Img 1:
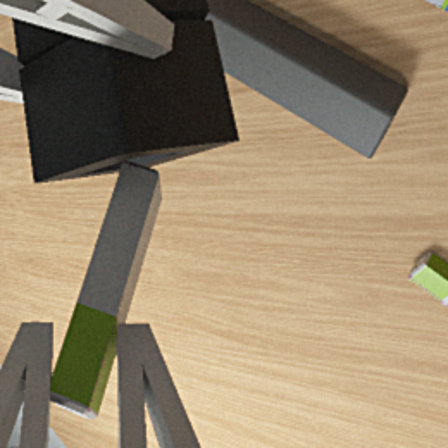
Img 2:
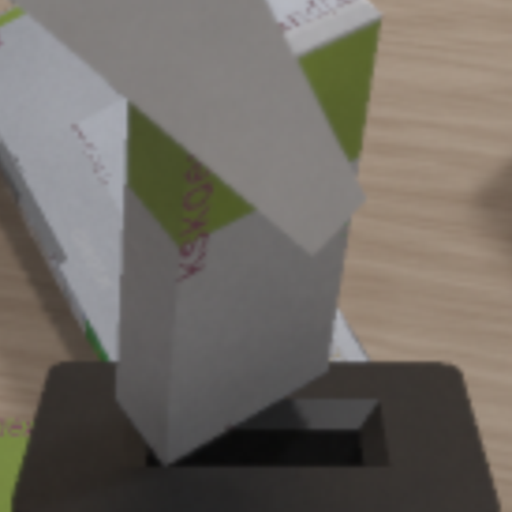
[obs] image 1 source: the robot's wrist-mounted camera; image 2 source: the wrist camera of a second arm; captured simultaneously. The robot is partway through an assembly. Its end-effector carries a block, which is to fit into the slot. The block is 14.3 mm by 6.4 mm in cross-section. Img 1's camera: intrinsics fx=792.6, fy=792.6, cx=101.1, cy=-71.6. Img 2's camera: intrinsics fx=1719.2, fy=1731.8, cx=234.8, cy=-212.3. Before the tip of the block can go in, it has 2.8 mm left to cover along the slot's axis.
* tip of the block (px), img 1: [144, 177]
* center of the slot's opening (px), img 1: [132, 163]
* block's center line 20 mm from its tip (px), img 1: [107, 296]
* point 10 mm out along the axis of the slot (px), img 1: [143, 222]
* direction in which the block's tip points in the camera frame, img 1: [0.33, -0.79, 0.52]
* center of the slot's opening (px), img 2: [254, 431]
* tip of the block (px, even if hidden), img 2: [222, 390]
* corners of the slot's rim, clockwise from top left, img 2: [150, 407], [359, 407], [365, 456], [143, 455]
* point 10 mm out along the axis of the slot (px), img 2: [254, 295]
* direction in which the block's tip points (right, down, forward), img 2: [-0.07, 0.82, 0.57]
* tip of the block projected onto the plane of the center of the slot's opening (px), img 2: [222, 428]
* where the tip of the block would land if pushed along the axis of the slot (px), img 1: [141, 160]

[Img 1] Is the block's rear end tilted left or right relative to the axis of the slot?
left

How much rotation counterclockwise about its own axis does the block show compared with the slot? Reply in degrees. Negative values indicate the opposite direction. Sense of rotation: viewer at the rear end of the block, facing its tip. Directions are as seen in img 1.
36.9

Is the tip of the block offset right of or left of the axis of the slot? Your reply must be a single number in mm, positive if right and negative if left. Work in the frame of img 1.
1.6

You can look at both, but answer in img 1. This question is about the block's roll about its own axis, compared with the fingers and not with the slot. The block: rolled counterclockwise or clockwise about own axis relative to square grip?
counterclockwise

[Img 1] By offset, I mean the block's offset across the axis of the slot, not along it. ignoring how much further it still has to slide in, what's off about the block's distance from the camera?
it's too close

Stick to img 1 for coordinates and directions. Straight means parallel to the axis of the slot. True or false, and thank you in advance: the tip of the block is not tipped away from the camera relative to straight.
False

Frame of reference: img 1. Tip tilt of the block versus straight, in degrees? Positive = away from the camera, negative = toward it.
+14.5°
